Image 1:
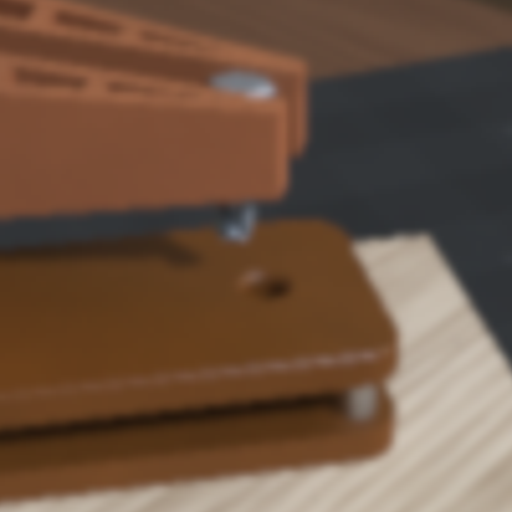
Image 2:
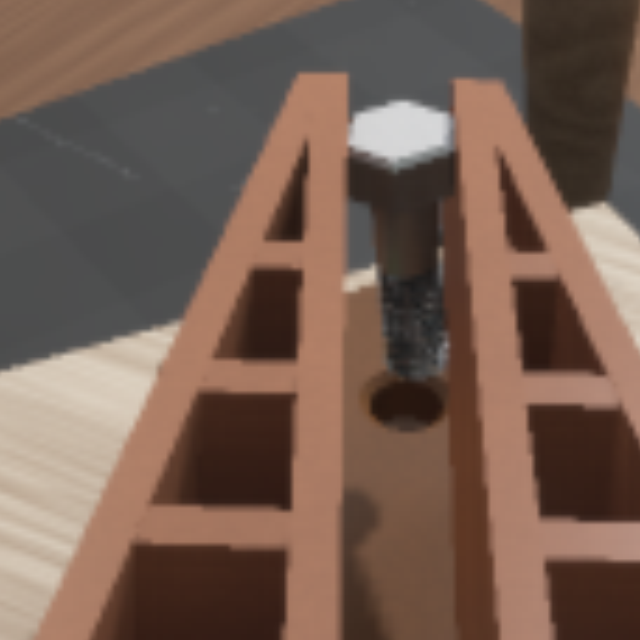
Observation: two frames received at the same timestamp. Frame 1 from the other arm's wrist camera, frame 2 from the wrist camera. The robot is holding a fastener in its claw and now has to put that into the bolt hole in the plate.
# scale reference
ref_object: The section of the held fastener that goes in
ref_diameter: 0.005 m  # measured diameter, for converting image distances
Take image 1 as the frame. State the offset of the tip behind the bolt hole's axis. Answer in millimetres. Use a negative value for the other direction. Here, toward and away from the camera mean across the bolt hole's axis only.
+0.4
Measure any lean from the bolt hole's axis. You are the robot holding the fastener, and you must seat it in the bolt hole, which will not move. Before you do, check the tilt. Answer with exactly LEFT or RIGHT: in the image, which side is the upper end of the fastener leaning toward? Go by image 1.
RIGHT
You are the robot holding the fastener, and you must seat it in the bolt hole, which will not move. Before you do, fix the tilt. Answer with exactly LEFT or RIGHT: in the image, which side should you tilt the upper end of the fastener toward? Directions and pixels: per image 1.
LEFT
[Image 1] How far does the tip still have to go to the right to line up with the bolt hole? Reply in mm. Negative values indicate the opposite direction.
+4.4
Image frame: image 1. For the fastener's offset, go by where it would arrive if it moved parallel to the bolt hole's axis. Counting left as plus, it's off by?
4.4 mm
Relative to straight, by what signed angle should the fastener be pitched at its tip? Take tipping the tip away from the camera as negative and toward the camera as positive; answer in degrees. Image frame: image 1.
-5°
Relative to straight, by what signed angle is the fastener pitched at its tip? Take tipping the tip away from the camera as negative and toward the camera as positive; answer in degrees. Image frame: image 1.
+5°
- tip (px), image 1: (233, 233)
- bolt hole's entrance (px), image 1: (265, 284)
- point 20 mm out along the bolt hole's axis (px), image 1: (267, 149)
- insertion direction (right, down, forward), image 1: [0.00, 0.84, 0.55]
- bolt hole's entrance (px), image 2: (406, 398)
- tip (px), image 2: (417, 361)
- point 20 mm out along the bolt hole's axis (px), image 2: (412, 195)
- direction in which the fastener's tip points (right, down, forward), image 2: [0.07, 0.89, 0.46]
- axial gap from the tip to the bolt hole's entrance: 7.6 mm
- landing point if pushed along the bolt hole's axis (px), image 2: (414, 436)
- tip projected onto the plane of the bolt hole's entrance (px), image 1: (233, 283)
